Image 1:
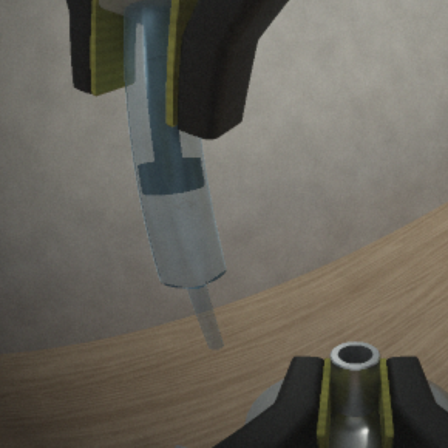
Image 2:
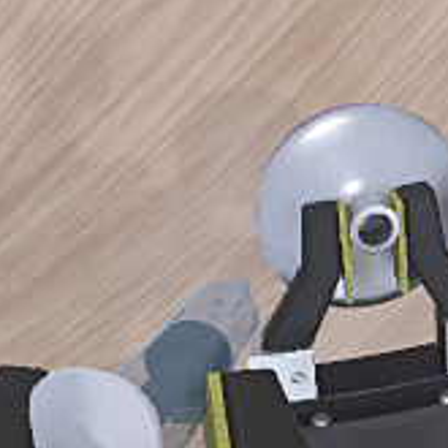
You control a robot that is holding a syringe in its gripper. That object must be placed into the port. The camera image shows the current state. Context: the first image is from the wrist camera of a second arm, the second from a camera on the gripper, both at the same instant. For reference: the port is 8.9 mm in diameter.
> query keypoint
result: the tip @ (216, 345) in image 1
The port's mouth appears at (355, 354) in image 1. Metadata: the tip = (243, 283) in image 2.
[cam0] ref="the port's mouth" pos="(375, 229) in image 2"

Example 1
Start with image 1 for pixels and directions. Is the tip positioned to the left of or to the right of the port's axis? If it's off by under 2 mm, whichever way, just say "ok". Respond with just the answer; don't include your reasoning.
Left
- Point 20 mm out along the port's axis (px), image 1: (355, 289)
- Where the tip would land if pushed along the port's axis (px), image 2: (244, 278)
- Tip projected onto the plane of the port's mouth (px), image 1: (218, 359)
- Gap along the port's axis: 4.5 mm
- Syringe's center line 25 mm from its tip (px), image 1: (188, 255)
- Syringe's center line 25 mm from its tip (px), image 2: (215, 322)
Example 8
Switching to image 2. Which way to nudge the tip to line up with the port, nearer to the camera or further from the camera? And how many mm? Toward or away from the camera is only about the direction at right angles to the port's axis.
Nearer, 7.8 mm
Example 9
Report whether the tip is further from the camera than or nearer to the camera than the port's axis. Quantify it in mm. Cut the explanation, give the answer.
Further, 7.8 mm
